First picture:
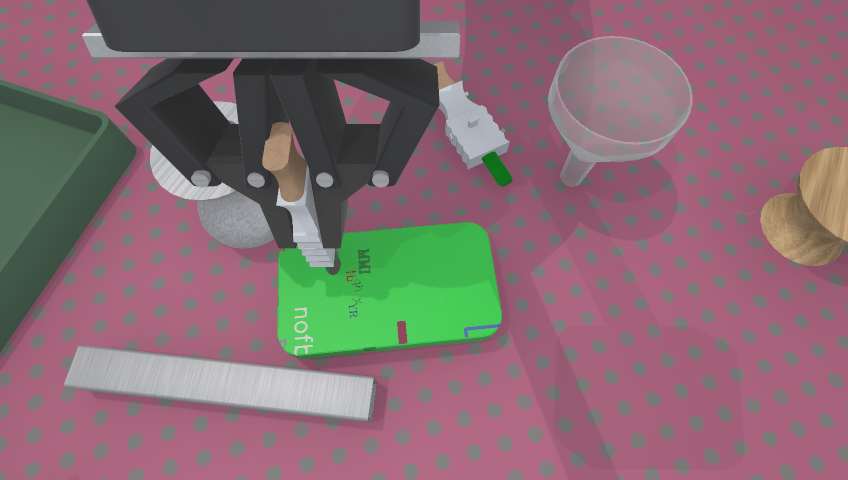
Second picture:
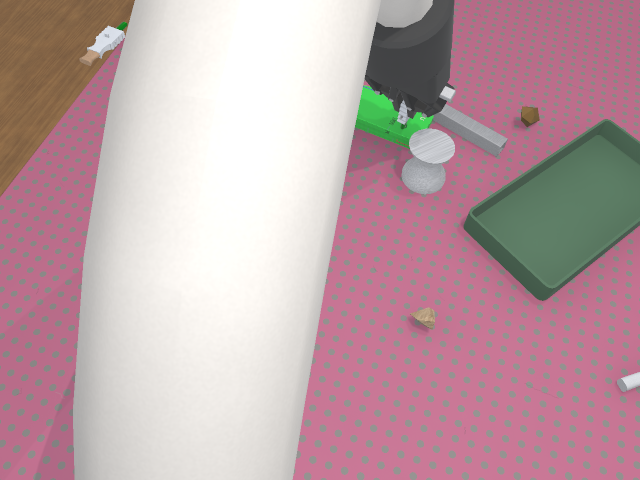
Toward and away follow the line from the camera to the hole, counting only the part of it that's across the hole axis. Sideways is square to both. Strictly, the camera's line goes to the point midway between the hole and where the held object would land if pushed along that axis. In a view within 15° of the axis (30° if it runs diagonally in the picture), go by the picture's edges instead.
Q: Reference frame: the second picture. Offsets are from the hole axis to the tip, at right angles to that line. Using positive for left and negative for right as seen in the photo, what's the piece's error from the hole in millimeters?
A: +0.8 mm
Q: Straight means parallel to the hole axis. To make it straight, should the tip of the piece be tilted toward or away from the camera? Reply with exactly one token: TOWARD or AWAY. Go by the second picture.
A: TOWARD
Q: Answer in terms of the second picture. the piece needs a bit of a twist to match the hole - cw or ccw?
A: ccw
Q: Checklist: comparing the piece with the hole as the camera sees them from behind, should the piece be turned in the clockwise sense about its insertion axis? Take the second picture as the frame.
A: No
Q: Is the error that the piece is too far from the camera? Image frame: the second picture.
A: No
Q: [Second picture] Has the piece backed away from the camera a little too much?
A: No
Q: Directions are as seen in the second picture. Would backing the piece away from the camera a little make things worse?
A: No
